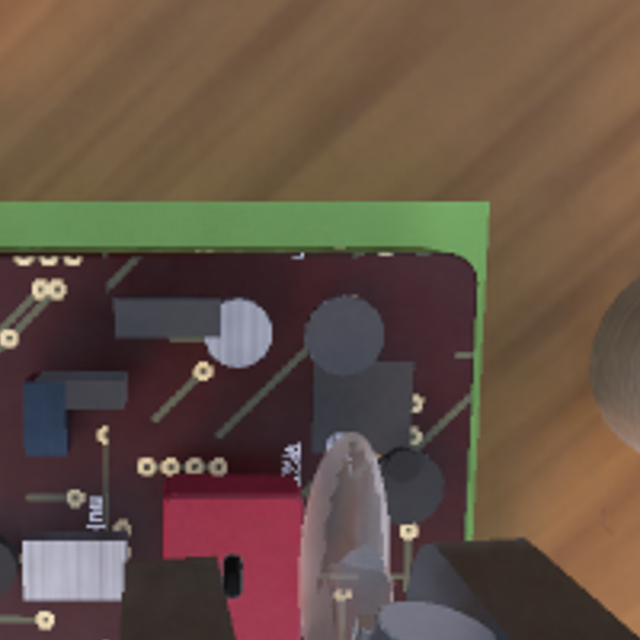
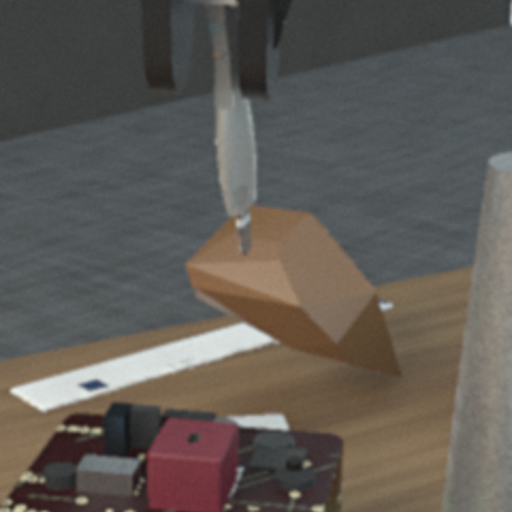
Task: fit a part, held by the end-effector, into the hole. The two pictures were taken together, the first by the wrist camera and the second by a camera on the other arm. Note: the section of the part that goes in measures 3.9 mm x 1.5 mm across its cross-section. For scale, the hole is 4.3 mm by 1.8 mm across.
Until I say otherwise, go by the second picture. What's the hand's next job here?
Swing the part's tail end 6 degrees to the right and 9 degrees further from the camera, pivoting on its tip. Twist it 12 degrees anticlockwise, as seen from its tail end. Shift the part 9.6 mm to the left and 15.8 mm nearer to the camera. Then push it straight in.
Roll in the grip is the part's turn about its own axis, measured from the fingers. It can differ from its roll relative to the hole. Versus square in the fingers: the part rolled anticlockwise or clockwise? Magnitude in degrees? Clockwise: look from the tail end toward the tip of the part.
15 degrees clockwise
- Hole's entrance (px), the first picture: (232, 576)
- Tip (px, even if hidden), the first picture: (333, 447)
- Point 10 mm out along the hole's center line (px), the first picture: (236, 603)
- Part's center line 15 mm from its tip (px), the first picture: (339, 524)
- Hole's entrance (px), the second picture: (193, 437)
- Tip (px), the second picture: (246, 253)
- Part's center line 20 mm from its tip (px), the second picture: (236, 150)
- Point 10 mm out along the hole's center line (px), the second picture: (193, 386)
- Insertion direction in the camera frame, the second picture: [-0.02, 0.90, 0.43]
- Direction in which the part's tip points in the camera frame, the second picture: [0.07, 0.82, 0.58]
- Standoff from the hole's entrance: 29.6 mm
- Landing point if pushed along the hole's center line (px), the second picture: (245, 402)
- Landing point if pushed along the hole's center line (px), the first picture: (302, 396)
